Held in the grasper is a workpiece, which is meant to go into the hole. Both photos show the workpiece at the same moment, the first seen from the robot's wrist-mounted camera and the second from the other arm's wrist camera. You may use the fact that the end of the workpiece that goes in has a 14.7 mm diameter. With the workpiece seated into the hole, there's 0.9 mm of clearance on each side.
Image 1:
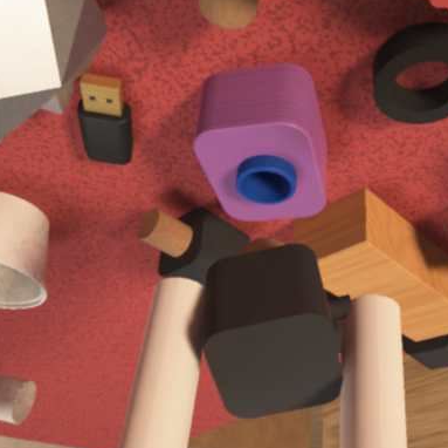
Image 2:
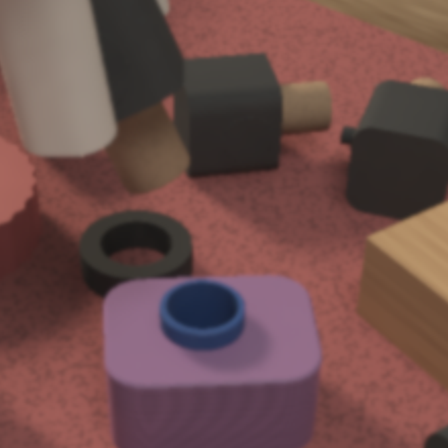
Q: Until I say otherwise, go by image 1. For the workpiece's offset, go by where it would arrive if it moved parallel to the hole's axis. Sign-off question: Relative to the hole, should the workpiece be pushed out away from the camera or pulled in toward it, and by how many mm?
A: Out away from the camera, 9.6 mm

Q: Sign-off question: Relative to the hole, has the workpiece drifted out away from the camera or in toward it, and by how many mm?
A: In toward the camera, 9.6 mm

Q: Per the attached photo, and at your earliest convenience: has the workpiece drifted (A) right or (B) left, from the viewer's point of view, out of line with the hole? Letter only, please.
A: A

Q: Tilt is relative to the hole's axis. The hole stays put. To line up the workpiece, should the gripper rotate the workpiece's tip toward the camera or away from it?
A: Rotate the tip 27.3° toward the camera.

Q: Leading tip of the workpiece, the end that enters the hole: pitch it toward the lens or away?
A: Toward the lens

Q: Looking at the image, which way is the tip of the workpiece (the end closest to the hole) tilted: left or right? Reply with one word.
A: left

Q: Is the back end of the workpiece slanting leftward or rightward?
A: It slants rightward.
